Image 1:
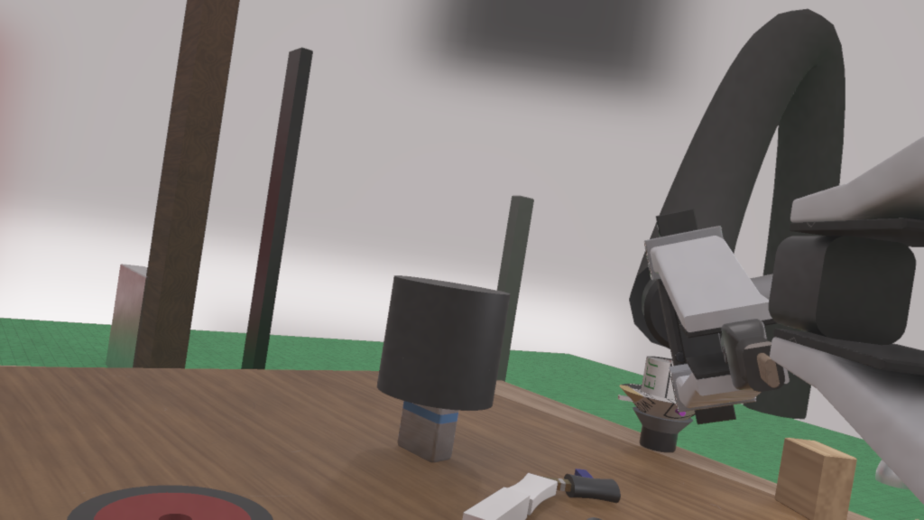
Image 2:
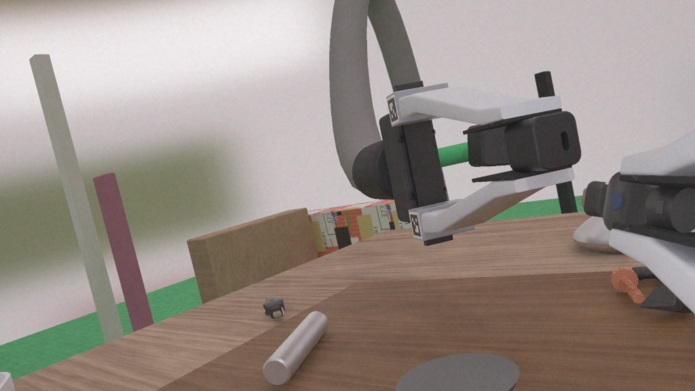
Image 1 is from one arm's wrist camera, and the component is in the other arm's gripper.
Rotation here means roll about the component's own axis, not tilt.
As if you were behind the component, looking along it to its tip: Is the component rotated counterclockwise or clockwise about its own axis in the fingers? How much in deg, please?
0.0°
